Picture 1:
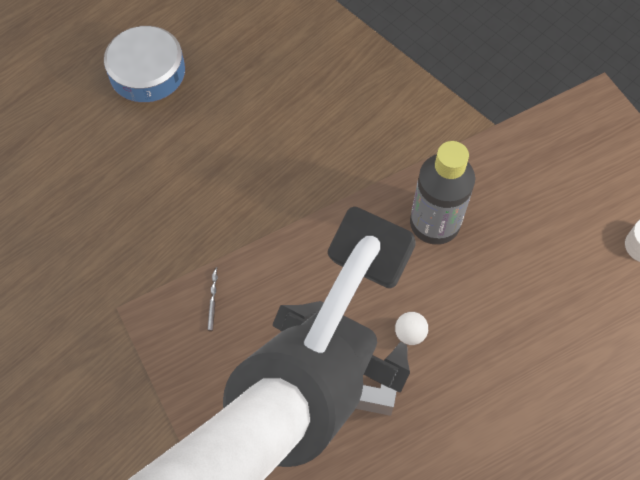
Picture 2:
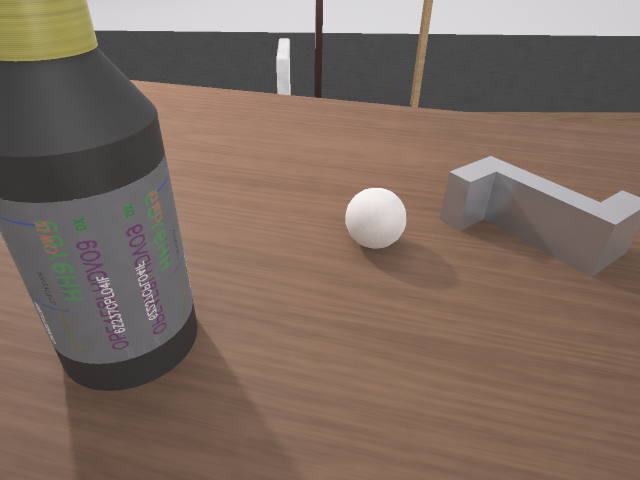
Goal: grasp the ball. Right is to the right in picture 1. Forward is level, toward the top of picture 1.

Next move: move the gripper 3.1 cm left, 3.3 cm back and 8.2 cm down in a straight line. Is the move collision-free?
Yes.
